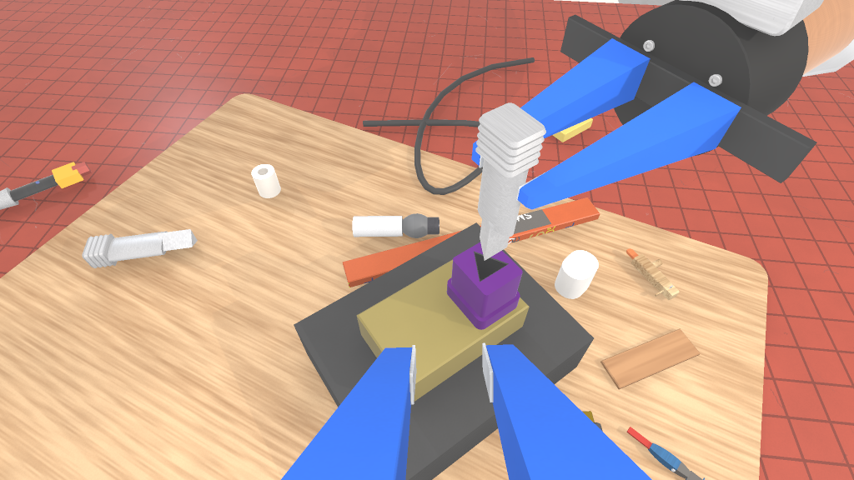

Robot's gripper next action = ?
It's lined up and straight, so guide it straight in.

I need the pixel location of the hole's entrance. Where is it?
(487, 265)

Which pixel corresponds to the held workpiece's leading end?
(490, 248)

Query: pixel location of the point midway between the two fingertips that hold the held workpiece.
(498, 177)

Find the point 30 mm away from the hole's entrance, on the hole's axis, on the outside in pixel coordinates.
(494, 224)

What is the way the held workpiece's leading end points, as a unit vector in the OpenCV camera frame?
[0.00, 0.63, 0.78]

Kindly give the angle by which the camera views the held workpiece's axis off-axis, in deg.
38

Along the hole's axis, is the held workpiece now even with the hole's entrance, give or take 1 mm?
no

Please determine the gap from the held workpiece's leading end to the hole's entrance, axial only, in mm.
13.1

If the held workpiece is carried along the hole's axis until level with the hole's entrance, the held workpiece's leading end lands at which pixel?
(487, 265)
